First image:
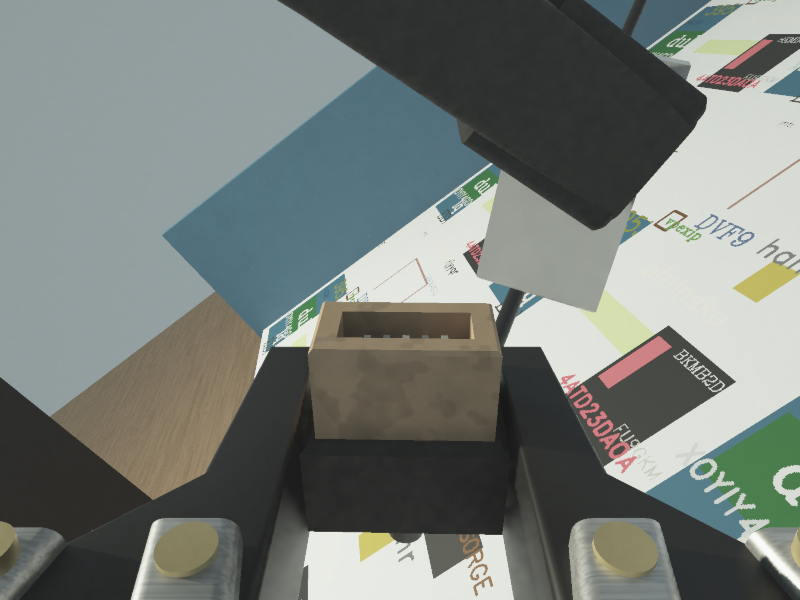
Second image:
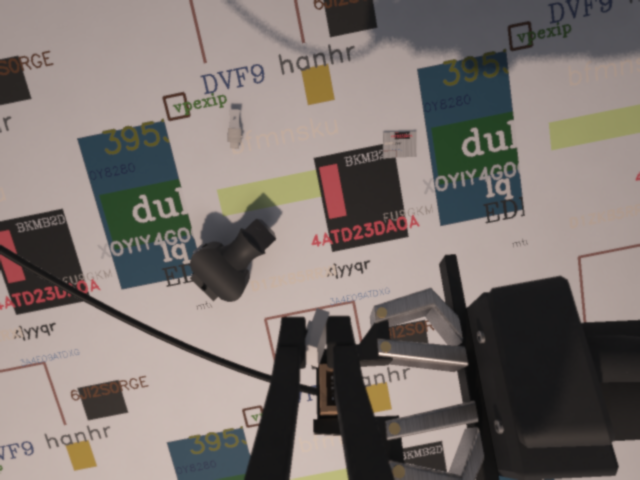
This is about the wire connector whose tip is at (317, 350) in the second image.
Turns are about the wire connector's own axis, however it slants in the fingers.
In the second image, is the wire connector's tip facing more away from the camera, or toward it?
Away
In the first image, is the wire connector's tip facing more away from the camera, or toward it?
Away
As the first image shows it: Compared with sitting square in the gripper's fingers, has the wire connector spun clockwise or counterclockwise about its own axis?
Clockwise
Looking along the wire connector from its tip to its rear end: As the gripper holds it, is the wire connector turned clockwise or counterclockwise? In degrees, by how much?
Counterclockwise, 20°
